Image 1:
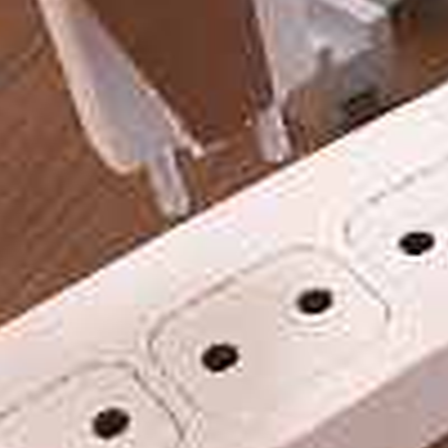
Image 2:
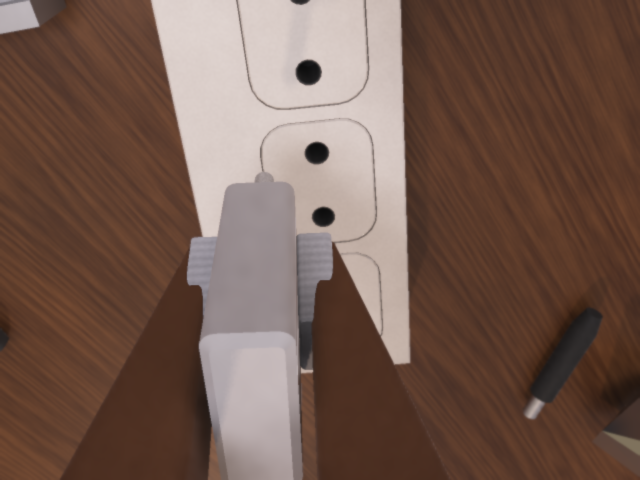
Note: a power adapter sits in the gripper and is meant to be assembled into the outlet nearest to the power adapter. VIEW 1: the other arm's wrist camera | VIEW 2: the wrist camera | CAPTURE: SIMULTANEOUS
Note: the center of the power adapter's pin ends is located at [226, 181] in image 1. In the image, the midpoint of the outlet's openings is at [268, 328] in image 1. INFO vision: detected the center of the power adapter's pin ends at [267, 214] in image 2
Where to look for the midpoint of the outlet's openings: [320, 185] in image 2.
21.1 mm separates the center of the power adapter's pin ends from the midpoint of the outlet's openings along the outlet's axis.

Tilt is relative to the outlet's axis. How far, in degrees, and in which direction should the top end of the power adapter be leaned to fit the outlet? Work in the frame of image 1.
3° to the right
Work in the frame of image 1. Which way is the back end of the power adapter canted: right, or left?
It's canted left.
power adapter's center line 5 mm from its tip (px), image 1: [219, 158]
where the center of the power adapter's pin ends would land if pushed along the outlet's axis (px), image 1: [249, 276]
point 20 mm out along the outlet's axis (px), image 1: [246, 238]
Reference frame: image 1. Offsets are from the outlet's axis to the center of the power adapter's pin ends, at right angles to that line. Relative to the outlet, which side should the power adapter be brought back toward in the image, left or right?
Right
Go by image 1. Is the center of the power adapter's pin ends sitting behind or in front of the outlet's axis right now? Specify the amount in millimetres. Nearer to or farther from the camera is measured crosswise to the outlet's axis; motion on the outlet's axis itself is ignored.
13.7 mm behind
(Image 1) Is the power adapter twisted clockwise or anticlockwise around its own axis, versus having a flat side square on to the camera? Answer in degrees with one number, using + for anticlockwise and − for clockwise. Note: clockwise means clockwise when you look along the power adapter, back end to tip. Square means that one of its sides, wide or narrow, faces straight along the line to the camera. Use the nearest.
16
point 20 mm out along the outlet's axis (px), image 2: [323, 223]
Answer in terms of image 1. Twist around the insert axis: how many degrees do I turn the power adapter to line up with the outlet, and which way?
4°, counterclockwise
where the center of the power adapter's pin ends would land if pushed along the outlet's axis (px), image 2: [269, 175]
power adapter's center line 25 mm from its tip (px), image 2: [263, 279]
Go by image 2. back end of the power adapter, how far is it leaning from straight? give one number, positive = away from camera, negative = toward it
+3°
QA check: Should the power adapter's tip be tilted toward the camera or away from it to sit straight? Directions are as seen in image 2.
The tip should be tilted 3° away from the camera.
